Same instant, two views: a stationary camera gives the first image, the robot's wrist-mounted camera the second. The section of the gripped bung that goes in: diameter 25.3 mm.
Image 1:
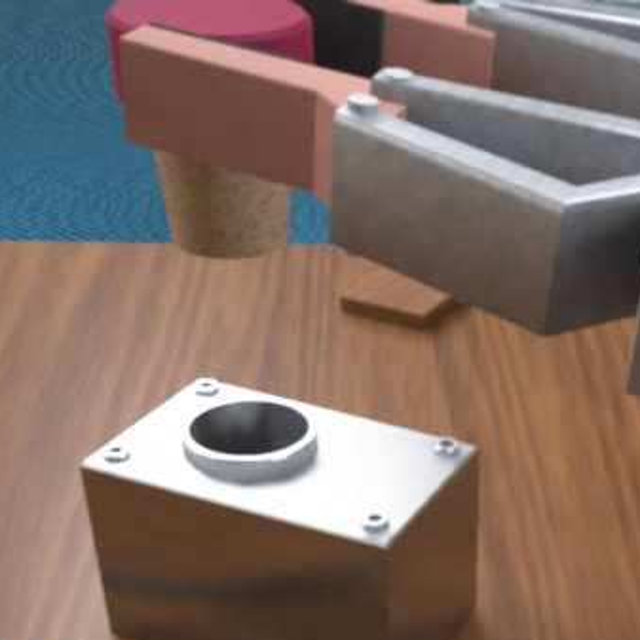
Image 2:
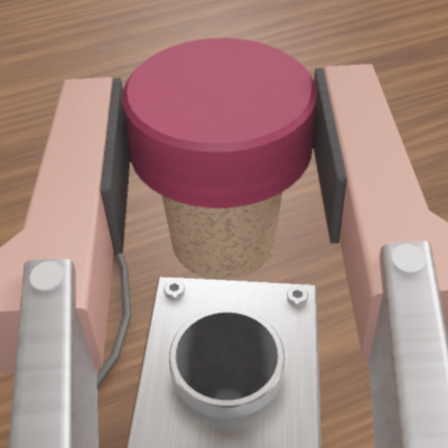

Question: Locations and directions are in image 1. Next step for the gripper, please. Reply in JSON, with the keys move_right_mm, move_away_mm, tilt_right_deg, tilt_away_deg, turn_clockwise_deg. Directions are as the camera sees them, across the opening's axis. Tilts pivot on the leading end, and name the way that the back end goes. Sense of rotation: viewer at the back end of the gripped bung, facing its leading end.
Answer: {"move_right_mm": 0.0, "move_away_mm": 0.0, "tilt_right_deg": 0, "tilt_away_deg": 0, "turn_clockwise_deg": 0}
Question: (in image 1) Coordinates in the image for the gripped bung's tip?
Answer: (231, 237)
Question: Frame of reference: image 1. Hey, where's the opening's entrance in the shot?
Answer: (249, 427)
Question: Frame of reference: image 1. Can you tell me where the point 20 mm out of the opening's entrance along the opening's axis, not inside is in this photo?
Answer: (240, 339)
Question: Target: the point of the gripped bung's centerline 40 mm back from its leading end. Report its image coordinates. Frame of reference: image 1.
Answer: (209, 13)
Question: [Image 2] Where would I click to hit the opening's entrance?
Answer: (226, 353)
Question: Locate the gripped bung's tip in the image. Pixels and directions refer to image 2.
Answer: (223, 239)
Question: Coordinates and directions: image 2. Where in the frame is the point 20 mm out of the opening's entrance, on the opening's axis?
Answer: (225, 302)
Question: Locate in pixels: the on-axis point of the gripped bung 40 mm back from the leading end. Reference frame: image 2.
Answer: (219, 86)
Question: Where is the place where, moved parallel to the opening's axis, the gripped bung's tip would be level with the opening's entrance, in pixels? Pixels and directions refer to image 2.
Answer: (226, 353)
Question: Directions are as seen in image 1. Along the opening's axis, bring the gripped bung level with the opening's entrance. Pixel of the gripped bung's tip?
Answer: (249, 427)
